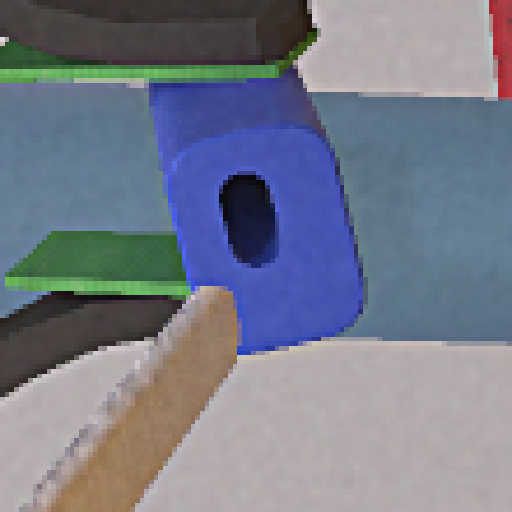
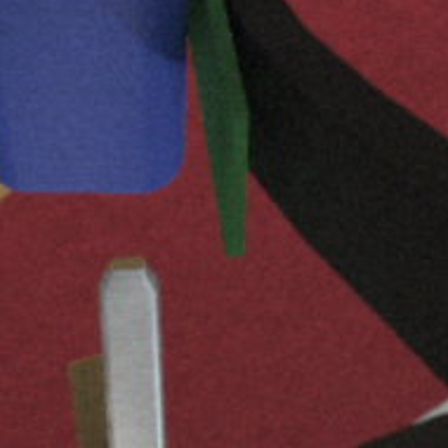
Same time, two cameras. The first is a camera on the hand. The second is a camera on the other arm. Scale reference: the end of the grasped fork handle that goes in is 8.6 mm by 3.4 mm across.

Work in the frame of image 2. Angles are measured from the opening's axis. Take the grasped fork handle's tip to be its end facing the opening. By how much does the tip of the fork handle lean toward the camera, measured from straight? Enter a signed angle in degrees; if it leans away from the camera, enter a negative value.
-21.1°
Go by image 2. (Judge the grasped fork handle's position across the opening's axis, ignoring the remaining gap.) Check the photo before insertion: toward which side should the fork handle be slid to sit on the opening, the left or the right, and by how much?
The left, 1 mm
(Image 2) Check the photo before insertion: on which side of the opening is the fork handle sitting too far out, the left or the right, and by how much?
The right, 1 mm
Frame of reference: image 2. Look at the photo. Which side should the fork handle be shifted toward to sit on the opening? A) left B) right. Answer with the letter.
A
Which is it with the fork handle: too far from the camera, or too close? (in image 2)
Too close to the camera, 5 mm.
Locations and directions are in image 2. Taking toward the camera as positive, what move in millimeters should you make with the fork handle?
-5 mm
